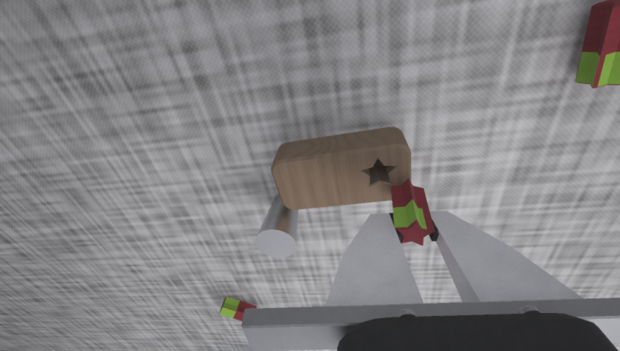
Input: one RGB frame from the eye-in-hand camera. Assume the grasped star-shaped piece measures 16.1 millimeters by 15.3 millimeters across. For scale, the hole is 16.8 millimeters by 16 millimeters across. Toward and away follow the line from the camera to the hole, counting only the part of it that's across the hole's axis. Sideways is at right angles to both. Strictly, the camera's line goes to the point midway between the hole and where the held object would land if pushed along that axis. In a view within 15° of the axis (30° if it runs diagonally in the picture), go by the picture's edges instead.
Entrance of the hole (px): (378, 173)
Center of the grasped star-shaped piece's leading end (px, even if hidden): (406, 190)
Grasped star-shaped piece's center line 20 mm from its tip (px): (410, 216)
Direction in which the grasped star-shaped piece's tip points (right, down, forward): [0.19, -0.55, 0.81]
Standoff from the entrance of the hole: 0.3 cm
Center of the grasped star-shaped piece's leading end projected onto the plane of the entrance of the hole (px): (405, 187)
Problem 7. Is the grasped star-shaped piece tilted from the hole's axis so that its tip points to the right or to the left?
Right
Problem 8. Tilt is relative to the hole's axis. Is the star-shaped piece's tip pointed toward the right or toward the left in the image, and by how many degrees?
Toward the right, 5°
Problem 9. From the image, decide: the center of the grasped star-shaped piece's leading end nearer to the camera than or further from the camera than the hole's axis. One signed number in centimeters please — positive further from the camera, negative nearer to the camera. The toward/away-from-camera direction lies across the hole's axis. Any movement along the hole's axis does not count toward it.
+1.3
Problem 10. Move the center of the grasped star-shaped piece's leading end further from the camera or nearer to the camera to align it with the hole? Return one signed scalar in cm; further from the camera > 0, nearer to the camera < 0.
-1.3
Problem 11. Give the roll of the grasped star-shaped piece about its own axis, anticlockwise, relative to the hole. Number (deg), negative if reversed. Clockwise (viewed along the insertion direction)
-8
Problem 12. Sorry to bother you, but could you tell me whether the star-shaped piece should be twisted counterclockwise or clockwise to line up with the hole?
Counterclockwise
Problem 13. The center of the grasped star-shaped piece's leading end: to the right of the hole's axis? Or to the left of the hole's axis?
Right
